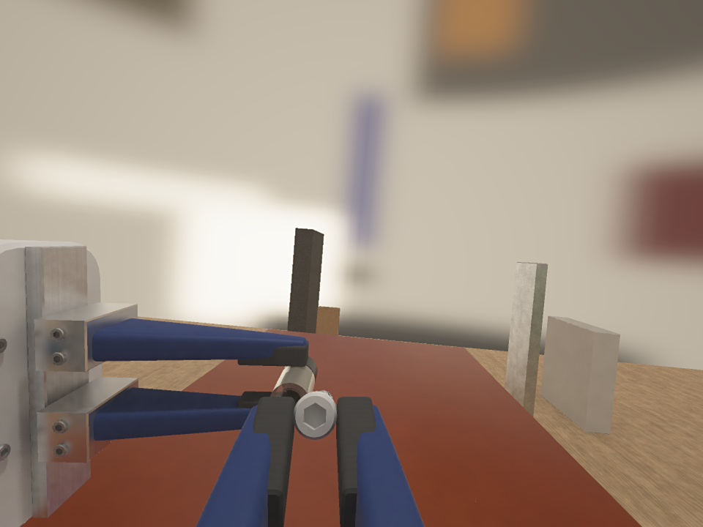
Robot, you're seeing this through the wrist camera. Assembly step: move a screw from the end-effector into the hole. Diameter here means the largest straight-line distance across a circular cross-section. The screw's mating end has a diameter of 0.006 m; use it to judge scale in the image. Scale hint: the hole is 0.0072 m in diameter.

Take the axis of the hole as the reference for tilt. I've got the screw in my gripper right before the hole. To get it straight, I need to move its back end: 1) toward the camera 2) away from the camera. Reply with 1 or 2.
2
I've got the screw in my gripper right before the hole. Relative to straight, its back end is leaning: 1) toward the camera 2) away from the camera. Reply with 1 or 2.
1
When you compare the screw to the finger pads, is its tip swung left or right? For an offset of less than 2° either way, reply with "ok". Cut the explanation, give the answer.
right
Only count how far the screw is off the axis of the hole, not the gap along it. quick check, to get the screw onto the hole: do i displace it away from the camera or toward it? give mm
away from the camera, 9.4 mm
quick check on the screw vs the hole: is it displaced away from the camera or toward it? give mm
toward the camera, 9.4 mm
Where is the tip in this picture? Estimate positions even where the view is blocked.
(322, 401)
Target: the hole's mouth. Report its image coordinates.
(289, 402)
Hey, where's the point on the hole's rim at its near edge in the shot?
(292, 392)
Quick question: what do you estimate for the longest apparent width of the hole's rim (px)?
22 px
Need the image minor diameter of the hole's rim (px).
21 px
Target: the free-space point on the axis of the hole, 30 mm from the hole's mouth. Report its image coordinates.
(269, 457)
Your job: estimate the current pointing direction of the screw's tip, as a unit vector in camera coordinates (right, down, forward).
[-0.01, 0.25, 0.97]
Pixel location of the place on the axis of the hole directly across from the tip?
(281, 423)
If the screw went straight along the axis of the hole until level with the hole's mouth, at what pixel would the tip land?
(325, 382)
